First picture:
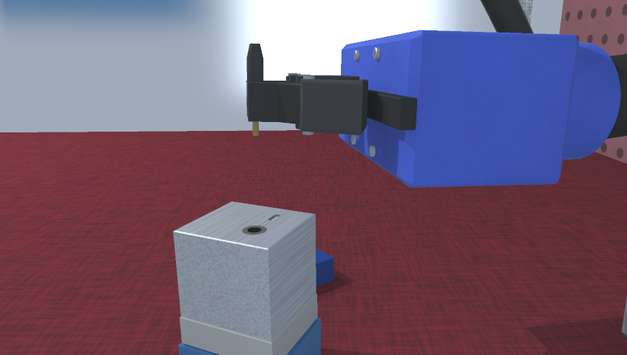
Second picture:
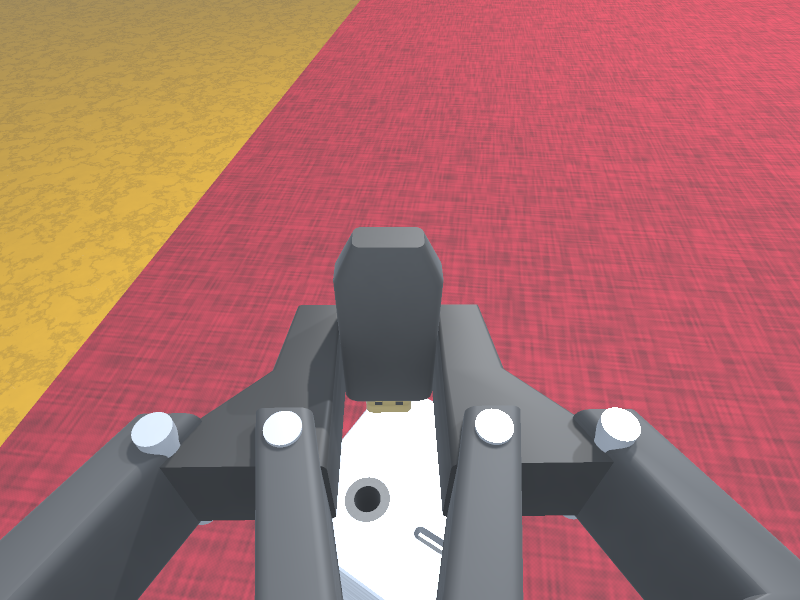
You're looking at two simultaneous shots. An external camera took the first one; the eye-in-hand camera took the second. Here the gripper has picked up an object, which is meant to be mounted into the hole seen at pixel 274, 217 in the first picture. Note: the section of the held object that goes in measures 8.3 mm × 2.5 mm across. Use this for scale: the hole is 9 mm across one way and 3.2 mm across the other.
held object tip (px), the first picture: [255, 134]
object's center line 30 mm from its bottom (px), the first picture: [254, 66]
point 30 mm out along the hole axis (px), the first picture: [272, 158]
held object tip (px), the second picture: [389, 407]
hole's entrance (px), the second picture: [431, 540]
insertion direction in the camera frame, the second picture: [0.02, 0.73, 0.69]
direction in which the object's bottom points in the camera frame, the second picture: [-0.01, 0.71, 0.71]
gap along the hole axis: 43.1 mm
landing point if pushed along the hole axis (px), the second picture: [396, 508]
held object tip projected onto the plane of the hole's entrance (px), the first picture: [259, 224]
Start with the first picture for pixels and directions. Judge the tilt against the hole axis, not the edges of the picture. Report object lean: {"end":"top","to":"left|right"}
{"end":"top","to":"right"}
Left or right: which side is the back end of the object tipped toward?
Right
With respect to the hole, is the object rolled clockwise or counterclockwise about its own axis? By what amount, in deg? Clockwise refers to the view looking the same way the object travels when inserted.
counterclockwise, 34°
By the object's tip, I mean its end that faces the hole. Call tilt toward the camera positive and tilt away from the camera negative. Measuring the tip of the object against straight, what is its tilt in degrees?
+2°
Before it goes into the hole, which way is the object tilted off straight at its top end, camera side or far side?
Far side
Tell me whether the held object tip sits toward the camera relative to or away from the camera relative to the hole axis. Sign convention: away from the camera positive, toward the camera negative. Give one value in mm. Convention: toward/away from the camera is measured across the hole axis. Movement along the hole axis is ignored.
-8.5
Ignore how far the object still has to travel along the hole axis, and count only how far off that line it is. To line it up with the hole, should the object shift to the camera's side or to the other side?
the other side
